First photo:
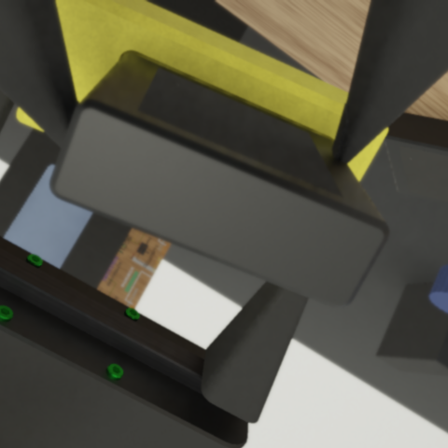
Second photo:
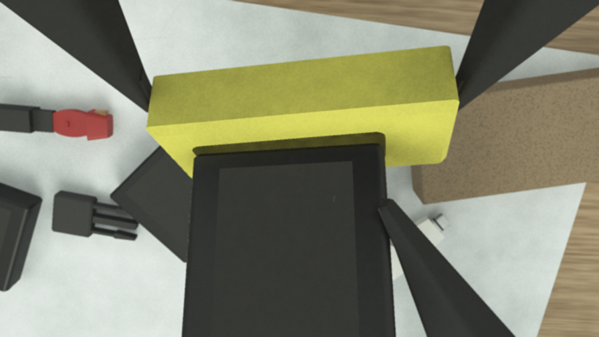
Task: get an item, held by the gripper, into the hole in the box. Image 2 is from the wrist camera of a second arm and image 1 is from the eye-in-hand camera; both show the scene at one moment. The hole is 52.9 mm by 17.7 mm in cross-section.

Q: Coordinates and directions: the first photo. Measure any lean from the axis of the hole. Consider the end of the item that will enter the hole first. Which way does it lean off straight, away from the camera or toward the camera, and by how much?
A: Away from the camera, 5°

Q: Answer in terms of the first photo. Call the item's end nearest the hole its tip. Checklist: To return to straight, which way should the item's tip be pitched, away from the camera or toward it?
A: The tip should be pitched 5° toward the camera.

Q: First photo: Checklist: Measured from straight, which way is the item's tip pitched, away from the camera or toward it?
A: The tip is pitched 5° away from the camera.

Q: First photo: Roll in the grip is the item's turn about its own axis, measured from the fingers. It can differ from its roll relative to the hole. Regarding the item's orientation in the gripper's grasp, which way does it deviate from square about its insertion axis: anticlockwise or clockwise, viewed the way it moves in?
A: Clockwise

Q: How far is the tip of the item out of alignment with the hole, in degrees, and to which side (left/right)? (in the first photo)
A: 2 degrees, left
